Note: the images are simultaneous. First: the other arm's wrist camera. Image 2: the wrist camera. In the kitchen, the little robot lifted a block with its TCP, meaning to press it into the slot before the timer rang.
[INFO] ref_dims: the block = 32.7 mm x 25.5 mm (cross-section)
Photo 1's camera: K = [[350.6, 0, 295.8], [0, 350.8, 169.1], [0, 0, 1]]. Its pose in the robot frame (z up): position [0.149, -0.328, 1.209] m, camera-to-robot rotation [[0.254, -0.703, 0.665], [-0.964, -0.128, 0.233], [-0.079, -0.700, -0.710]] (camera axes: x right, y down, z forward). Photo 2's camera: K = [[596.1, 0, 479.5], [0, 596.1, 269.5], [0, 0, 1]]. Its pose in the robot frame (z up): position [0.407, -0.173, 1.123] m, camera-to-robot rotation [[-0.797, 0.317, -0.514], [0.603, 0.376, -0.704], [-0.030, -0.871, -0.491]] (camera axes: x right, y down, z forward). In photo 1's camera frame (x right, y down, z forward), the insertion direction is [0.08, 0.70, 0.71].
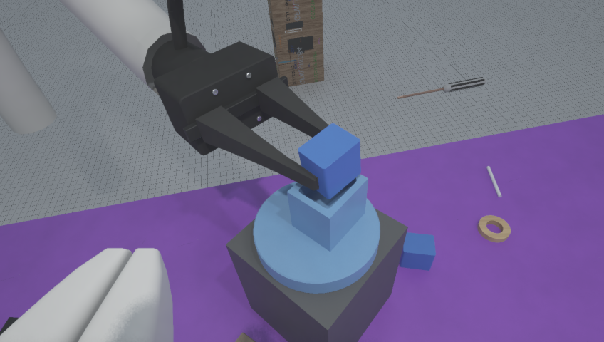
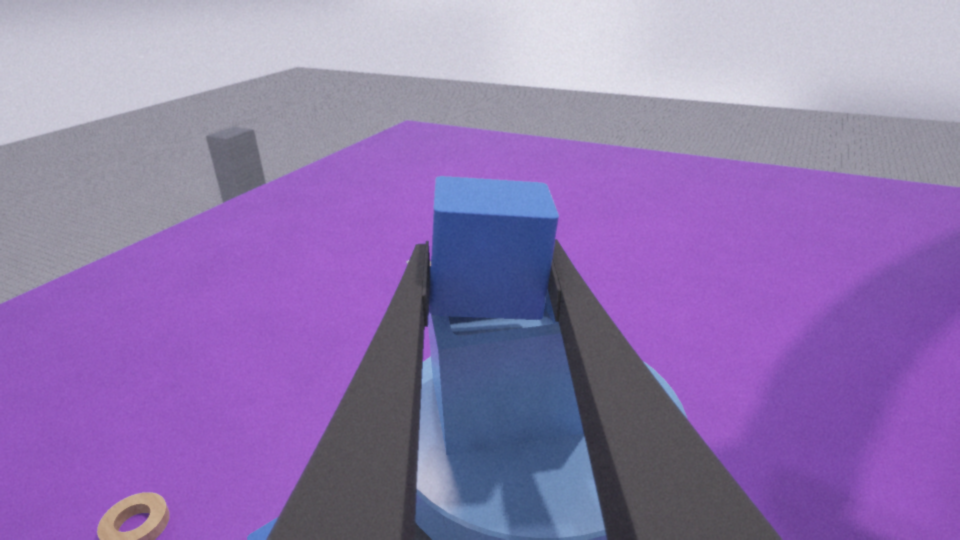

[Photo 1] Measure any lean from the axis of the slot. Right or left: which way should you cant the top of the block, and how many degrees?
Right, 5 degrees
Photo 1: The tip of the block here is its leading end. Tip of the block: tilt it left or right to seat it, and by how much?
Left by 5°
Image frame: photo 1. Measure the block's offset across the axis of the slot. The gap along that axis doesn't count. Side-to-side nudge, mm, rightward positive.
-3.5 mm
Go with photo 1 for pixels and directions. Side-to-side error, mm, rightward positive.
3.5 mm
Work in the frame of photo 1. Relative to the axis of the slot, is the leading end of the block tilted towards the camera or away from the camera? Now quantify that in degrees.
4° away
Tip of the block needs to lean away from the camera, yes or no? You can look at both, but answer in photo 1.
No
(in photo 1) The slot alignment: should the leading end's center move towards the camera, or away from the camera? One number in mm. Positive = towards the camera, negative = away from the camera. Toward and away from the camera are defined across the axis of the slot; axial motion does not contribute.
+4.6
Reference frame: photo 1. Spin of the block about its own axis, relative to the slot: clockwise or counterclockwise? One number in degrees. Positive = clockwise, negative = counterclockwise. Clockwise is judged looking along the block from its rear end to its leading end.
+8
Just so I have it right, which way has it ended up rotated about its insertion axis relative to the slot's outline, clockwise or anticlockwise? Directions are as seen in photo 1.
Clockwise
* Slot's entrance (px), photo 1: (327, 185)
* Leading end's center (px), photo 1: (332, 176)
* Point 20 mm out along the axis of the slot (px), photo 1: (327, 164)
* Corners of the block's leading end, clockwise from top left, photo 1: (303, 180), (336, 154), (362, 171), (328, 200)
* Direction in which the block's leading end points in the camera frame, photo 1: [0.16, 0.64, 0.75]
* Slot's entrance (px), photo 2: (503, 303)
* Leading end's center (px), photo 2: (484, 294)
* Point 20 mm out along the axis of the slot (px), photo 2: (502, 245)
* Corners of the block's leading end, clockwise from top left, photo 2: (431, 270), (533, 276), (543, 320), (428, 315)
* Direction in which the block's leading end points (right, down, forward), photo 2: [-0.08, 0.87, 0.48]
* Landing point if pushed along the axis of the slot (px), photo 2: (484, 306)
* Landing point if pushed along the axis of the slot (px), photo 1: (332, 180)
